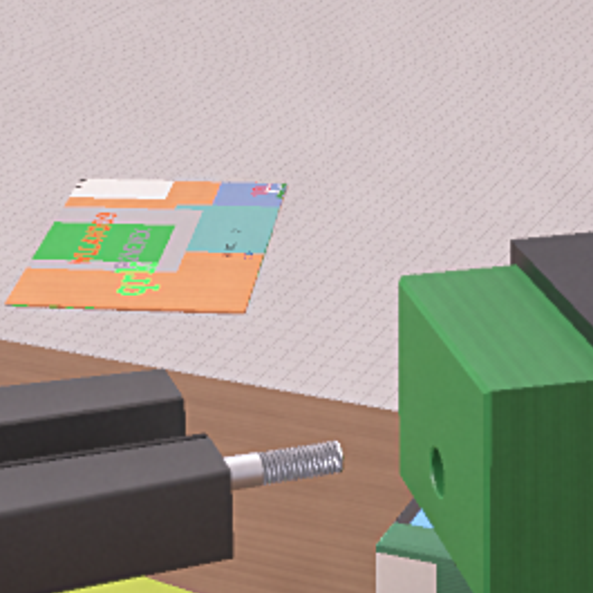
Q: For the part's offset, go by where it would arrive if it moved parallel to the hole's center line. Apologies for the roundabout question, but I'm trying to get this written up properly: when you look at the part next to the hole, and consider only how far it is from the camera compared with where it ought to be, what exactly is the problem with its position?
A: It's too far from the camera
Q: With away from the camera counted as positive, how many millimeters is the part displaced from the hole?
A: 6 mm
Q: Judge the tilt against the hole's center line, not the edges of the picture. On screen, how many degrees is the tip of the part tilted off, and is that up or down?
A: 3°, up
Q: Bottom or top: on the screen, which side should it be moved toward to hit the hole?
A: bottom
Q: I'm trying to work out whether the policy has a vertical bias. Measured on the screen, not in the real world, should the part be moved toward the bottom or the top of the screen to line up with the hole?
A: Bottom
